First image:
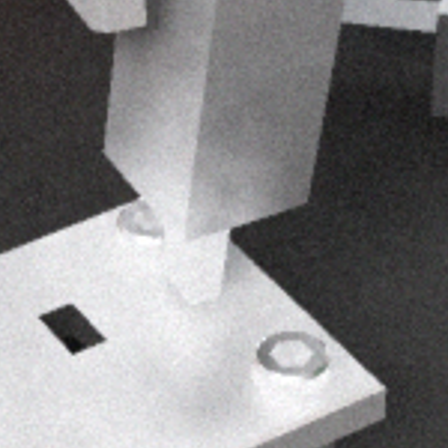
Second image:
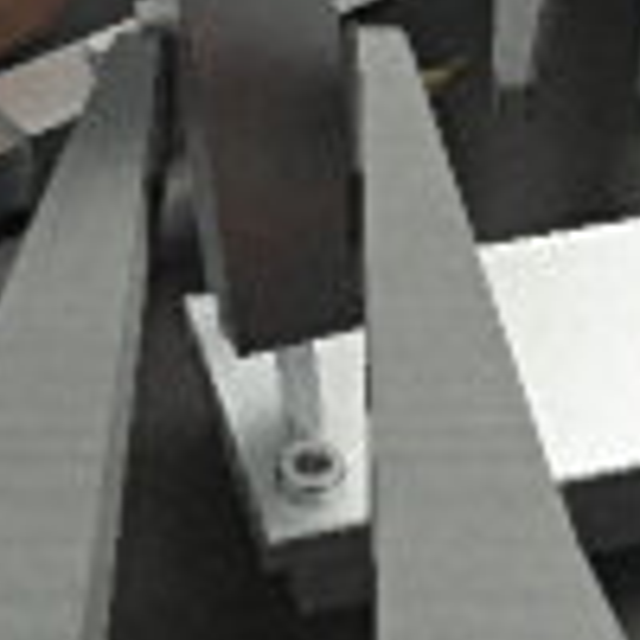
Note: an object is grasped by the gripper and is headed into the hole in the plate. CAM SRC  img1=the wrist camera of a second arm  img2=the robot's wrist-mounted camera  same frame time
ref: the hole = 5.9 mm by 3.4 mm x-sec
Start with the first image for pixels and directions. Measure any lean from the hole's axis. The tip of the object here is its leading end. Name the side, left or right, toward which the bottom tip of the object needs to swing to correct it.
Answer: right
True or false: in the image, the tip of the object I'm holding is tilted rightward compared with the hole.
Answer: False
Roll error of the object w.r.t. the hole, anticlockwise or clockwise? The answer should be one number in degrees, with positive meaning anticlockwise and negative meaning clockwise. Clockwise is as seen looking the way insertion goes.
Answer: -1
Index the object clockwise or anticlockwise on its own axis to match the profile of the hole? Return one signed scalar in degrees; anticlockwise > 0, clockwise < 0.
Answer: 1
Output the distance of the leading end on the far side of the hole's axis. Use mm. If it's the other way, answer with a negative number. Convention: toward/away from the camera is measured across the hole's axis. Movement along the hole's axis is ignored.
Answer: 5
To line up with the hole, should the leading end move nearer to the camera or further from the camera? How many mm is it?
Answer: Nearer, 5 mm
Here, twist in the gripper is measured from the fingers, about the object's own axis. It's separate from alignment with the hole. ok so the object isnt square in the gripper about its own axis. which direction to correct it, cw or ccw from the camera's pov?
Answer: cw
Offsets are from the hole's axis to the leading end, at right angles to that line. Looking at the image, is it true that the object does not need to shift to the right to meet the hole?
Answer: Yes
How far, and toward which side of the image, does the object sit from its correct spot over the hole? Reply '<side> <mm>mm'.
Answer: right 10mm
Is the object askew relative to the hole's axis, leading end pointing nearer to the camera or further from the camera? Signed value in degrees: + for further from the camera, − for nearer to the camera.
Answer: 3
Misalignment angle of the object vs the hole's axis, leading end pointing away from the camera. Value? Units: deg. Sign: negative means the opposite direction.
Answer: 3
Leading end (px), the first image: (189, 283)
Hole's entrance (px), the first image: (72, 328)
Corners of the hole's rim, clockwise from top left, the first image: (36, 316), (71, 302), (107, 340), (72, 355)
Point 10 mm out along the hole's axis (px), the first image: (66, 233)
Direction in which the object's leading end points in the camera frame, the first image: [-0.06, 0.67, 0.74]
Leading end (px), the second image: (302, 413)
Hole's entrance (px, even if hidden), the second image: (424, 401)
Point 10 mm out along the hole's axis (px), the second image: (426, 312)
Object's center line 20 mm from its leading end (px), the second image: (277, 218)
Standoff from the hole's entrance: 1 mm
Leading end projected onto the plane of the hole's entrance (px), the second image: (302, 417)
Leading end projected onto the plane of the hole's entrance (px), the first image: (189, 288)
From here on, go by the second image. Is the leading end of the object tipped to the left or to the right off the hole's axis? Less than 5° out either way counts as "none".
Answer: Right
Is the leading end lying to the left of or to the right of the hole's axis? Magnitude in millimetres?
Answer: Left, 11 mm
